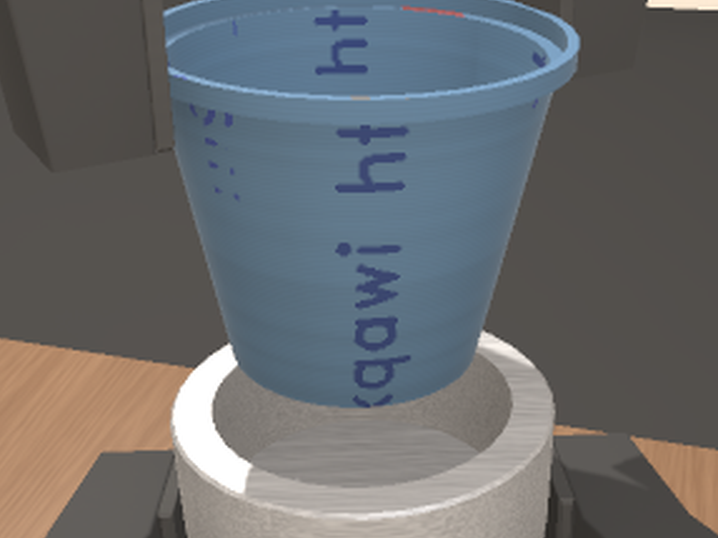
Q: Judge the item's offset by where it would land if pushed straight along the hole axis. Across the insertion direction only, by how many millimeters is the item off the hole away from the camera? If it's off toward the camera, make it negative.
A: +6.6 mm
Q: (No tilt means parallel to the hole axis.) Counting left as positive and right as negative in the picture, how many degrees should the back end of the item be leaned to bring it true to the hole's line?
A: 2°
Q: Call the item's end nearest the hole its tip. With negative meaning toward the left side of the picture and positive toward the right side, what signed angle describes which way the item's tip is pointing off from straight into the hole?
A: -2°
